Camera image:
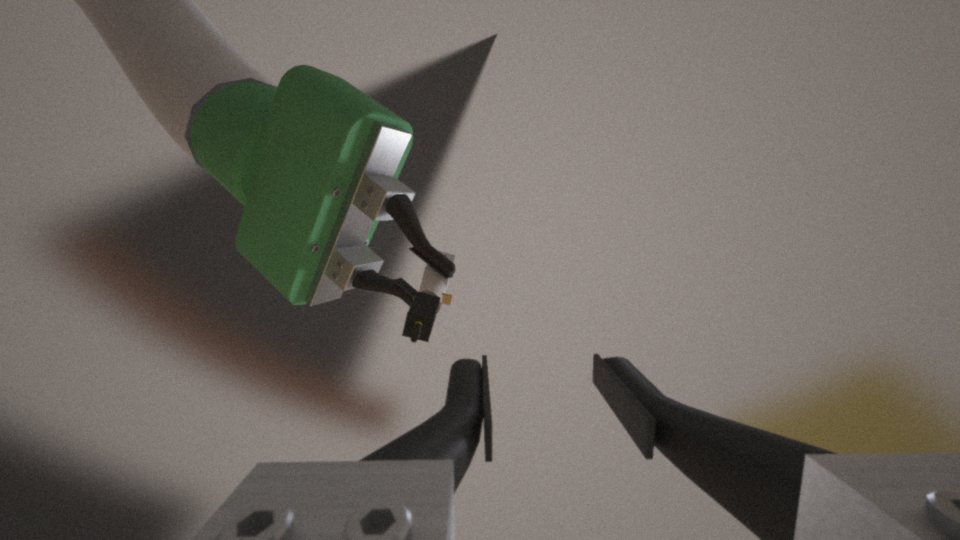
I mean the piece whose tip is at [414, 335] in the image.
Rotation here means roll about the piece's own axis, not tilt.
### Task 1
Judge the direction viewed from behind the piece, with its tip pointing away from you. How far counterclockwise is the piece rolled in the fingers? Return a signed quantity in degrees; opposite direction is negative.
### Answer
-13
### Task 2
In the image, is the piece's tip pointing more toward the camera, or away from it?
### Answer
toward
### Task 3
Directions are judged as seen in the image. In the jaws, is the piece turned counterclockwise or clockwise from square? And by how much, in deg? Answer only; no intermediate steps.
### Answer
counterclockwise, 13°
